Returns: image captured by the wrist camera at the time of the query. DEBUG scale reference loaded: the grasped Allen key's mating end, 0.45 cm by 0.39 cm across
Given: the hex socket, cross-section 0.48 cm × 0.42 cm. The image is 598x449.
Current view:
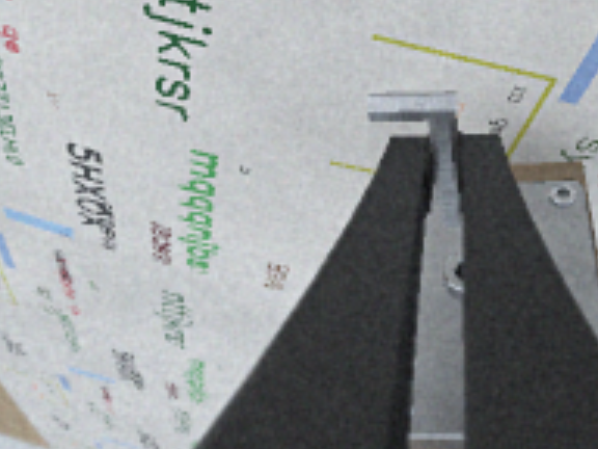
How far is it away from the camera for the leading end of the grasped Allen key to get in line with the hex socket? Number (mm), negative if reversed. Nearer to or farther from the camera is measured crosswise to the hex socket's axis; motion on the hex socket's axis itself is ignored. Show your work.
Tip at x=451, y=219, hex socket at x=465, y=270
Gap along the axis ≈ 18.4 mm
Pushed straight in, it lands at x=455, y=267
Its miss has a component of 3.4 px further from the camera
Scale that way ≈ 4.18 px/mm
Offset = 3.4 / 4.18 = 0.8 mm
=> -0.8

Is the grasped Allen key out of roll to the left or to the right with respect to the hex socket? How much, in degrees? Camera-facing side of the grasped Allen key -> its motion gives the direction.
Can't tell exactly from this view: somewhere between 6° left and 33° right. I'd look again from closer, or from another side.

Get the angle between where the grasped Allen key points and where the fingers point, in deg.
62°

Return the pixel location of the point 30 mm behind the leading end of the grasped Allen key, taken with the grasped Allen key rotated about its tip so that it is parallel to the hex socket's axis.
x=441, y=112

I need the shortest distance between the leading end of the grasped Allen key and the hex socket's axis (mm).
2.1 mm
